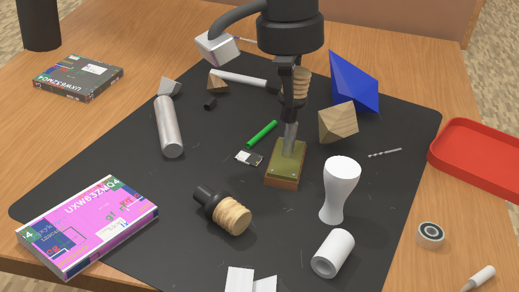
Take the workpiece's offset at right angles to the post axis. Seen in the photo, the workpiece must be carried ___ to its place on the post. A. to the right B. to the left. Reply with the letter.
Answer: A
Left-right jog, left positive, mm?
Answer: -6.1 mm
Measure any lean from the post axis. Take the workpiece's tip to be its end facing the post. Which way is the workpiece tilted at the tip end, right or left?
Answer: Left
